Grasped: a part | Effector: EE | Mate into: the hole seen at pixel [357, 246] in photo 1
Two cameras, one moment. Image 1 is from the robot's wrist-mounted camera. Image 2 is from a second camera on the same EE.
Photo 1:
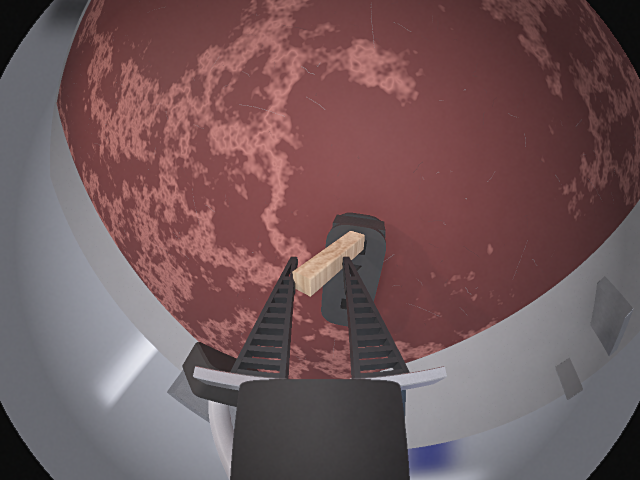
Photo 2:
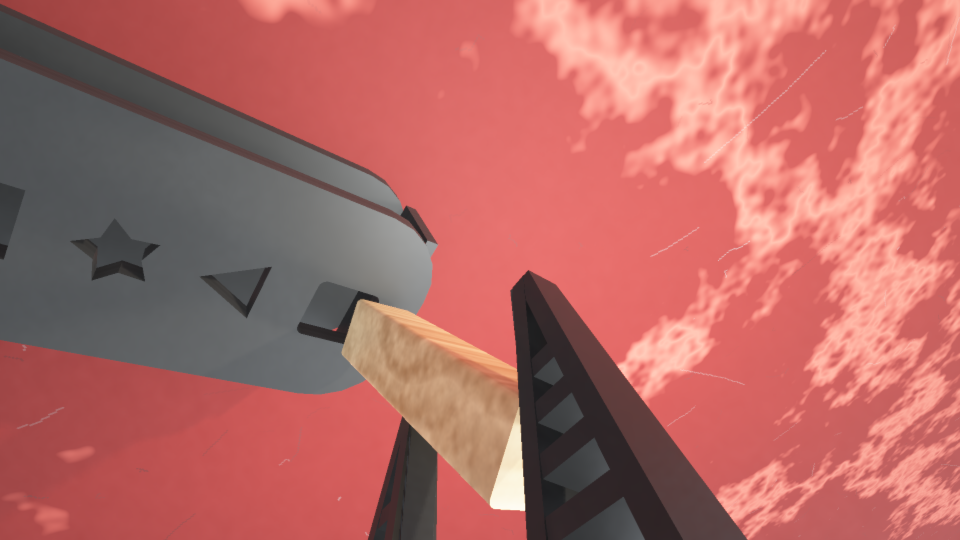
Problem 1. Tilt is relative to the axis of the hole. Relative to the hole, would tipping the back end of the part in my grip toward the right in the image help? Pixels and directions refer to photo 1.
Yes

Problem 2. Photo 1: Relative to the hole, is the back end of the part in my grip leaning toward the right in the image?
No

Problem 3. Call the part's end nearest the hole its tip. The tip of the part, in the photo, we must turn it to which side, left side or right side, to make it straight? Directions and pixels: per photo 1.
left

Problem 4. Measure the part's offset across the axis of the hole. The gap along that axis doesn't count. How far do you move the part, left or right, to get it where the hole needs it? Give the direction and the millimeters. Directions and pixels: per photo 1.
1.5 mm right

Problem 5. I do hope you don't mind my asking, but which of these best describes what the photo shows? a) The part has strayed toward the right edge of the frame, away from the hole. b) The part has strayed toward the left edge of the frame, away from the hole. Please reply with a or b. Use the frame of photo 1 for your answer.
b

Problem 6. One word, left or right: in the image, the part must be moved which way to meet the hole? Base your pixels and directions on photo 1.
right

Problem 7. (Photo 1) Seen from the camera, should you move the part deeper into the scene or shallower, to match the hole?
Deeper

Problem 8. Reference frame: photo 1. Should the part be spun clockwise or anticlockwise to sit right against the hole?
clockwise

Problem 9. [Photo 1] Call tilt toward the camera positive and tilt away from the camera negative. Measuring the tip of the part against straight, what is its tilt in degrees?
+5°
